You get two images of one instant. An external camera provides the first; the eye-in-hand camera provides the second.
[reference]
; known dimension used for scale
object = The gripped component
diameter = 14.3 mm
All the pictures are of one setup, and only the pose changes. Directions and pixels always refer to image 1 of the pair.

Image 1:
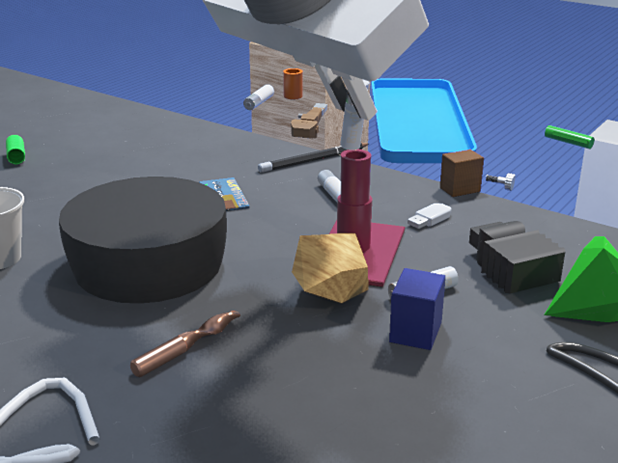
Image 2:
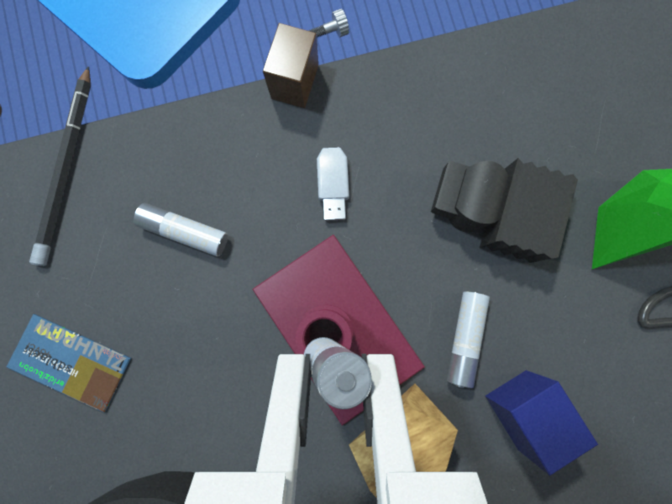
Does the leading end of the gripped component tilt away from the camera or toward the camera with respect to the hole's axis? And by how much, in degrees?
away, 6°
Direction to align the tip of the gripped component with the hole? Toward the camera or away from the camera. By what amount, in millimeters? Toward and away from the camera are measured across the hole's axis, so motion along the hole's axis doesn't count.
away, 4.2 mm
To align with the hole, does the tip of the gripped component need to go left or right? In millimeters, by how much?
right, 4.5 mm
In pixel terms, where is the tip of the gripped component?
[350, 145]
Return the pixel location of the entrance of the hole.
[356, 154]
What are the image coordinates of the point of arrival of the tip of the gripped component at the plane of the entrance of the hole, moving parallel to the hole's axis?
[349, 156]

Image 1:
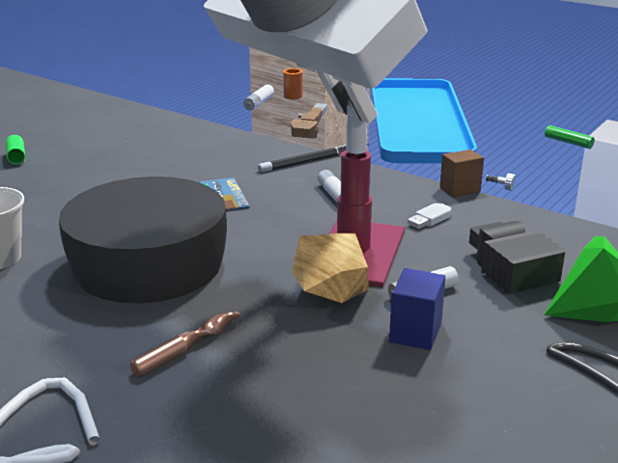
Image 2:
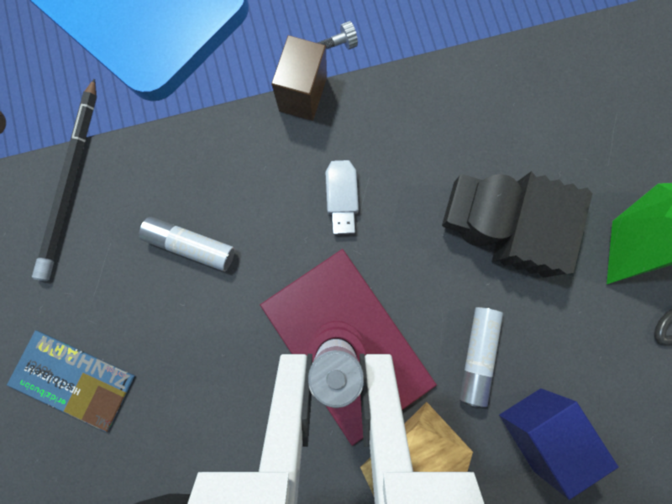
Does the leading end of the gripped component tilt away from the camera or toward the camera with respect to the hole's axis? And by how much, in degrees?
0°
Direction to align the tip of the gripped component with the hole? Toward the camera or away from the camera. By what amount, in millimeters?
toward, 0.4 mm
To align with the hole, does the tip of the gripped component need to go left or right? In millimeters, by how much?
0.0 mm
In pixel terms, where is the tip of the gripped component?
[356, 150]
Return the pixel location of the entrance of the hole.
[356, 154]
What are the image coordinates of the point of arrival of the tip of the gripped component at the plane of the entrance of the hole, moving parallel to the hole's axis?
[356, 154]

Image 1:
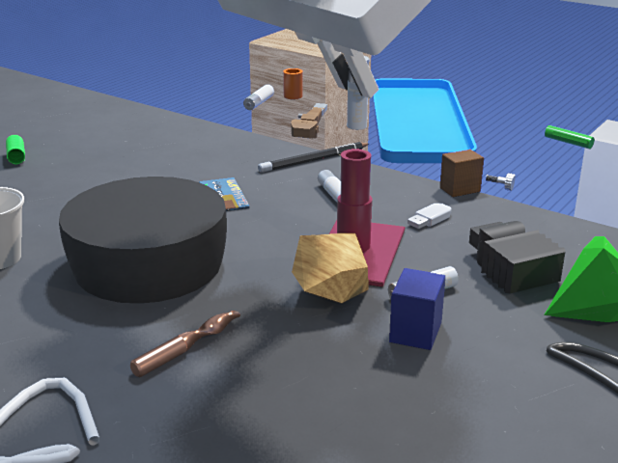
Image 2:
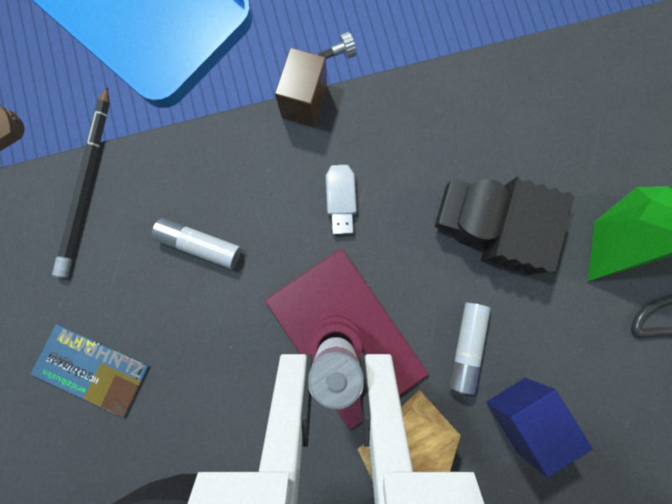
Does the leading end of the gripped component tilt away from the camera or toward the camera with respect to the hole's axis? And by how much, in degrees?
0°
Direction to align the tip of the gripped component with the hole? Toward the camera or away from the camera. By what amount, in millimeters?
0.0 mm
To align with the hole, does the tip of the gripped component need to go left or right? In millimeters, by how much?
0.0 mm
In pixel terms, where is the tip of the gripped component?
[356, 126]
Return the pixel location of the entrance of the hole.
[356, 154]
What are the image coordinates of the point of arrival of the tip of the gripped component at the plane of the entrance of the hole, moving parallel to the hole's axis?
[356, 154]

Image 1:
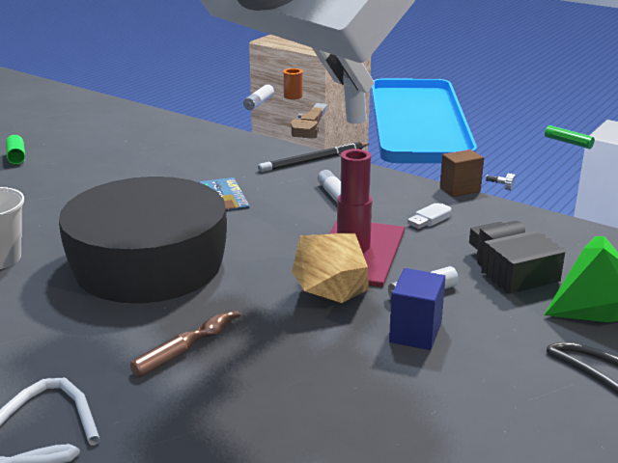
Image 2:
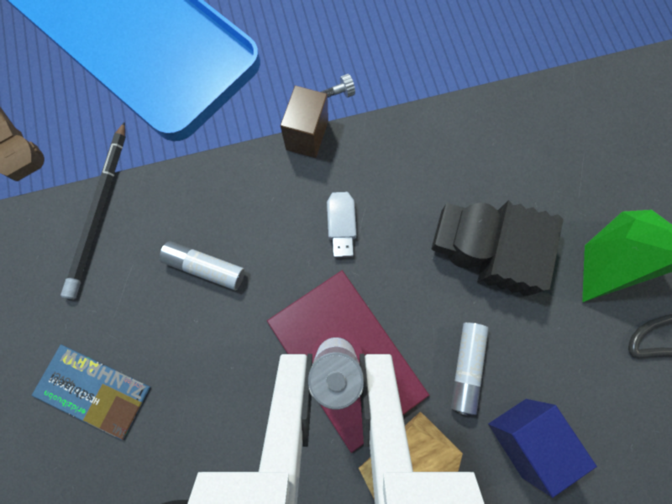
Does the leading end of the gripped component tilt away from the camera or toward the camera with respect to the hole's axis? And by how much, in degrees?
away, 5°
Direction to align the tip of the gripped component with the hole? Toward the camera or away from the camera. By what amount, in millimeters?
toward, 0.2 mm
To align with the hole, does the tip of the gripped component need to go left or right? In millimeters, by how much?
right, 0.4 mm
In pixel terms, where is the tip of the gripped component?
[356, 120]
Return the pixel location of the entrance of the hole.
[356, 154]
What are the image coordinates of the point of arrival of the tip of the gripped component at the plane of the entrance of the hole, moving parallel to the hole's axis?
[355, 154]

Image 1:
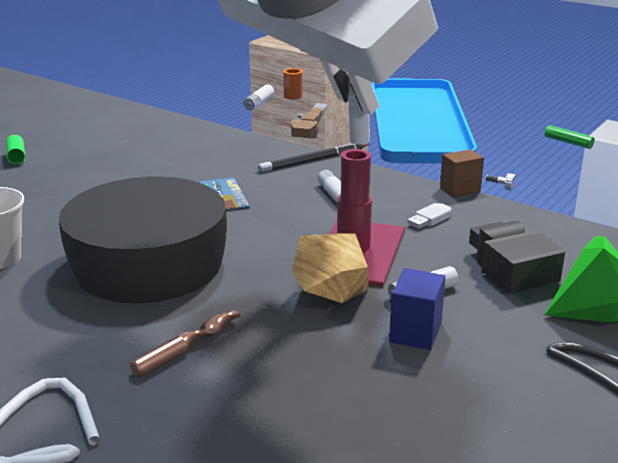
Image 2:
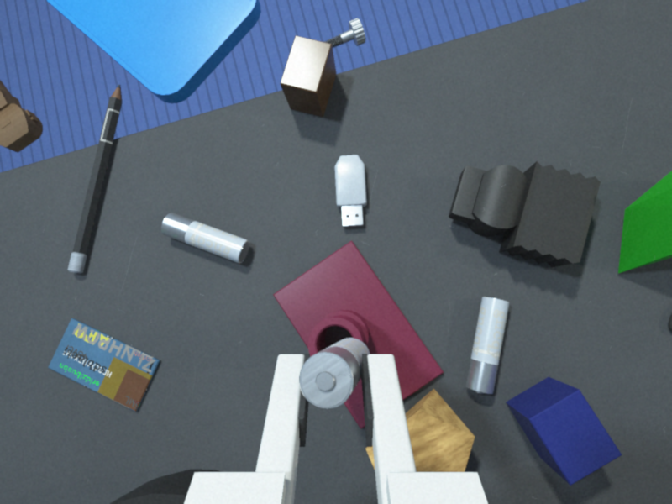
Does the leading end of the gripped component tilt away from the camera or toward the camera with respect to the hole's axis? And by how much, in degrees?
toward, 3°
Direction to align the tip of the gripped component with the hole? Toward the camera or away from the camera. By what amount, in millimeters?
away, 7.2 mm
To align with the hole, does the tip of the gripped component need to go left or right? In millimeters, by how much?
left, 2.4 mm
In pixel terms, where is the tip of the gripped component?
[359, 141]
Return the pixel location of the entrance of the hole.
[356, 154]
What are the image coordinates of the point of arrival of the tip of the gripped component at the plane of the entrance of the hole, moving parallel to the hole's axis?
[359, 158]
